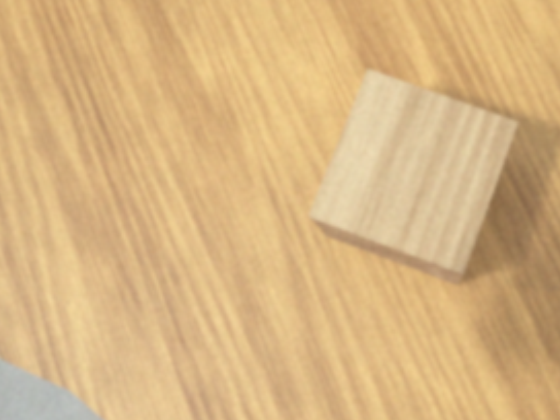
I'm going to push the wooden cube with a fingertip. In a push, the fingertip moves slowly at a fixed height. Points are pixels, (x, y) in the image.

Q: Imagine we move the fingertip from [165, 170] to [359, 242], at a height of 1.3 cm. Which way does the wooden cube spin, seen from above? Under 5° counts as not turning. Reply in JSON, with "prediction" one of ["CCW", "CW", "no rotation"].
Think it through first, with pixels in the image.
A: In the image, it goes mostly right.
The center of mass is at [415, 183]. Projected to the push's height, it's at [415, 188].
The push's line passes below the center of mass.
Pushing right, below the center of mass, turns it counterclockwise.
Answer: {"prediction": "CCW"}
